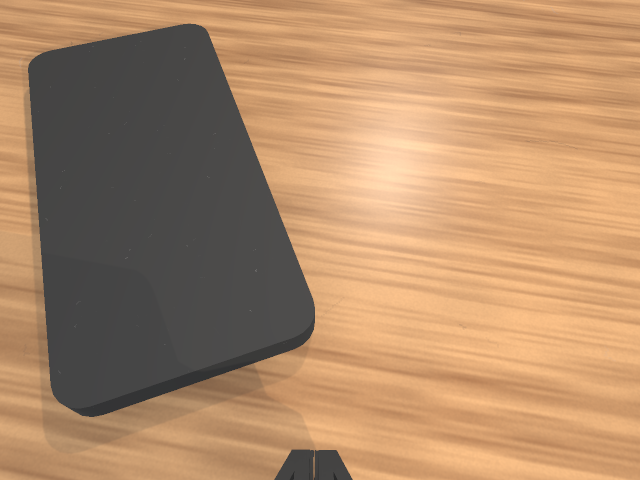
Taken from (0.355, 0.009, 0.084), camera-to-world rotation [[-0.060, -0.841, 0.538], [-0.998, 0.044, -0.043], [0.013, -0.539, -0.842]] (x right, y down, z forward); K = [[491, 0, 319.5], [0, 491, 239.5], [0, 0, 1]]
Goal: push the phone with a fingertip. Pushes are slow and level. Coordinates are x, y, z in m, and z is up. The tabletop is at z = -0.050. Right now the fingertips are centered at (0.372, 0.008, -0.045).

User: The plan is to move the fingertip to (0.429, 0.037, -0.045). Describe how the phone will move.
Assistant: It slides along with almost no turn.

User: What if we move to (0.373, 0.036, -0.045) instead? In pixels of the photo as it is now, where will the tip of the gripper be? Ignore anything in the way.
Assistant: (194, 477)

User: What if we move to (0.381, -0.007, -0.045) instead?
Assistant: (369, 430)

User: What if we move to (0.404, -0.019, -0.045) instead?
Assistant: (404, 337)
